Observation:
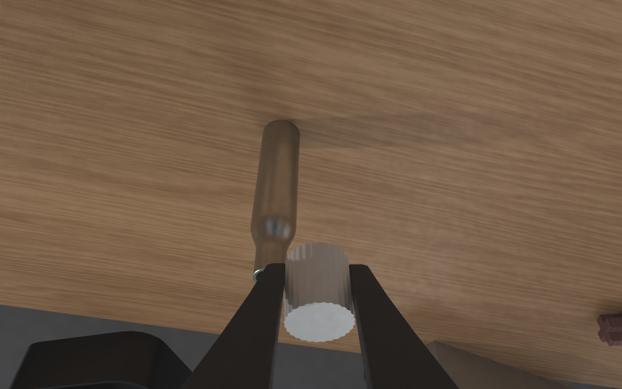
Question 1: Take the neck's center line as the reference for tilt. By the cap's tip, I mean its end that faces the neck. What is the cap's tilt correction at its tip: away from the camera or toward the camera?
The tip needs 3° toward the camera.
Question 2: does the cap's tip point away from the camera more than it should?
yes
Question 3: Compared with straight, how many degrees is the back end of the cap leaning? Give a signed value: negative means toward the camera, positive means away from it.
-3°
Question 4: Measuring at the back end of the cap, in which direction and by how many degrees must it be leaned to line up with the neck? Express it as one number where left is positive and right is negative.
+2°
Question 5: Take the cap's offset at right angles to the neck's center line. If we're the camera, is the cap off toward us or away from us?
toward us
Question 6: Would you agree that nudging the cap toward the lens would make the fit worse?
Yes
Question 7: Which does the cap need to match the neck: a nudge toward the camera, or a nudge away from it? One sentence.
It needs a nudge away from the camera.
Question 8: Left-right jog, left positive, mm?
13.5 mm
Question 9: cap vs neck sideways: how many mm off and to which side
13.5 mm, right
